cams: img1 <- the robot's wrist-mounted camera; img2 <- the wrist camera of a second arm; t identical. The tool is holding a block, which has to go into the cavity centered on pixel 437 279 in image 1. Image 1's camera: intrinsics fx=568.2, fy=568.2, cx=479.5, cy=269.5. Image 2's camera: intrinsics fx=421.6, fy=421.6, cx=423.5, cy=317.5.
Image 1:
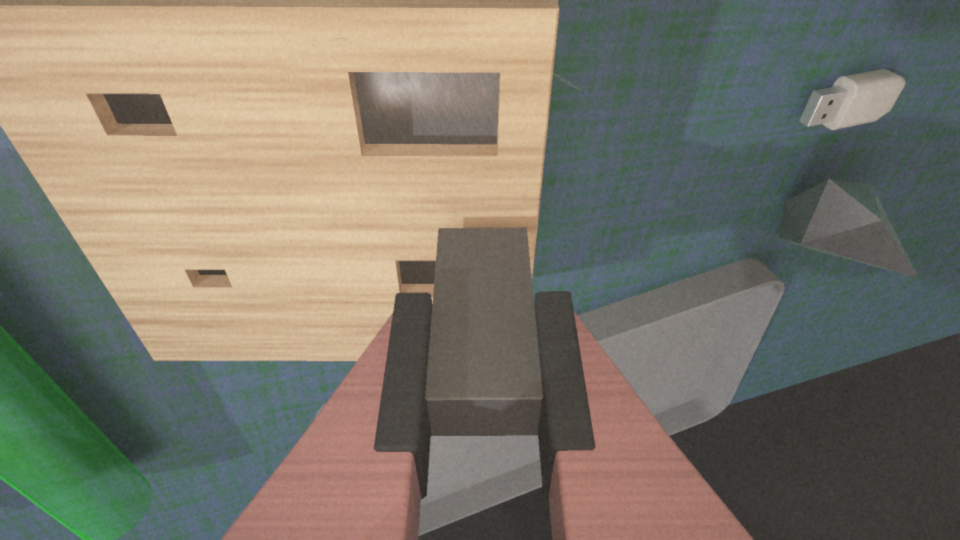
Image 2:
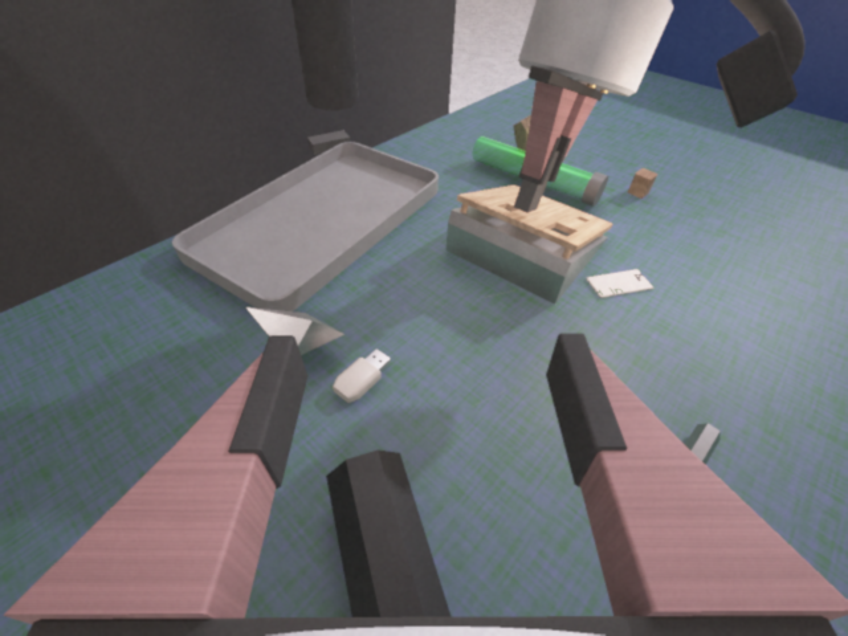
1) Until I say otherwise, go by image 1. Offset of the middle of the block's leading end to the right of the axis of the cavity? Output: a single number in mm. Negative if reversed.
+10.1

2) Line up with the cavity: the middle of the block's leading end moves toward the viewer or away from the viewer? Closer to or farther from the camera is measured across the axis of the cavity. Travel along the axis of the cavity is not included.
away

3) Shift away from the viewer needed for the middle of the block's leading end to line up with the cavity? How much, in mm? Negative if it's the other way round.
+16.6

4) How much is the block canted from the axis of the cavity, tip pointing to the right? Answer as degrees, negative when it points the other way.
0
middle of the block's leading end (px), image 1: [482, 247]
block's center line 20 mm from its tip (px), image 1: [483, 316]
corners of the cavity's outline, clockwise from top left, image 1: [395, 260], [477, 260], [477, 297], [400, 296]
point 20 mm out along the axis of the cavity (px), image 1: [433, 343]
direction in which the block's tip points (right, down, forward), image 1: [0.00, -0.70, 0.72]
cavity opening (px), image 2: [509, 207]
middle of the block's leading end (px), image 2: [524, 208]
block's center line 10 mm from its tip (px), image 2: [529, 195]
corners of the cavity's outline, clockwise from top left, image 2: [496, 205], [507, 203], [521, 208], [511, 211]
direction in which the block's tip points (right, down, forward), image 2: [-0.23, 0.83, 0.51]
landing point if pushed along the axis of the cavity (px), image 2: [522, 216]
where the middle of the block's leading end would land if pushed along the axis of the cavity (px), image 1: [482, 229]

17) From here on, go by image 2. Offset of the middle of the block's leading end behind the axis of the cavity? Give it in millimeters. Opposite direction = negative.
-15.6

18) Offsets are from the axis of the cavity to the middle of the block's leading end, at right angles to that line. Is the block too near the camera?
Yes
